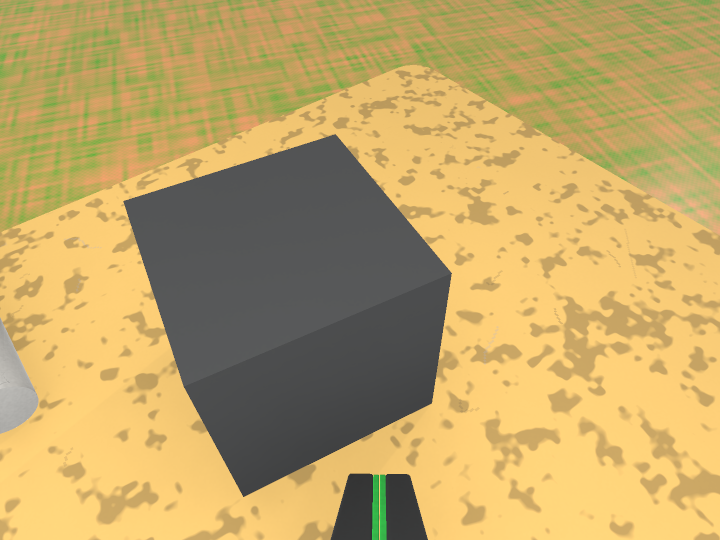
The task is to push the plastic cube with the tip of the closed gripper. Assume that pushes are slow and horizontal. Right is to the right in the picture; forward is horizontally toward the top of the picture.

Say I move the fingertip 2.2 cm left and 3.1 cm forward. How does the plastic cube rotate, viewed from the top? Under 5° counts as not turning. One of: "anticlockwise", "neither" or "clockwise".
clockwise
